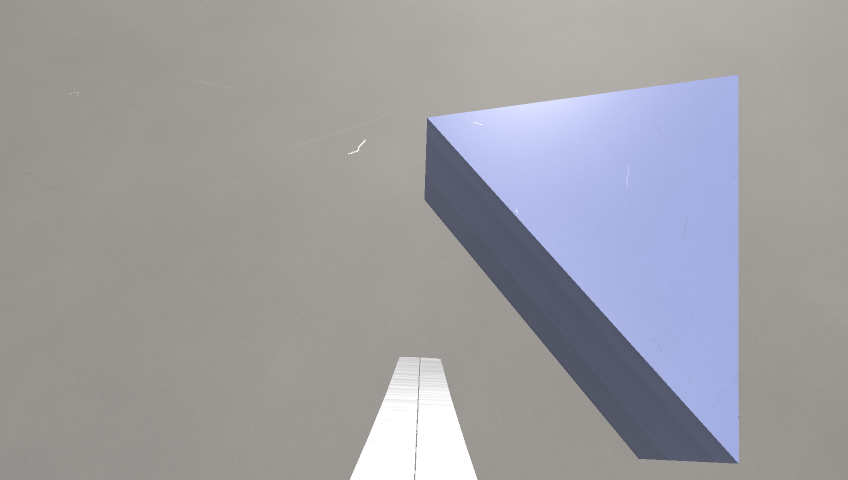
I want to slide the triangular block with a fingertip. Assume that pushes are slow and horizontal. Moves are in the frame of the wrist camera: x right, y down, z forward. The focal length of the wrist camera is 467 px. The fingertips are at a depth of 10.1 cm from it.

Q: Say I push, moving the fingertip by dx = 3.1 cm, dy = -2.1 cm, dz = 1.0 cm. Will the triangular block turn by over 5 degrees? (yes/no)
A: no

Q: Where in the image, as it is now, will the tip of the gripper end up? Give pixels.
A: (552, 267)

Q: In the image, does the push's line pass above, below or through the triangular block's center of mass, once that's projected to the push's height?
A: Through it

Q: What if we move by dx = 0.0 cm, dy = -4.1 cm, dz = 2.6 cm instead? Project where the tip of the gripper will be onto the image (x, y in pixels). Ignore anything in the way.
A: (420, 188)
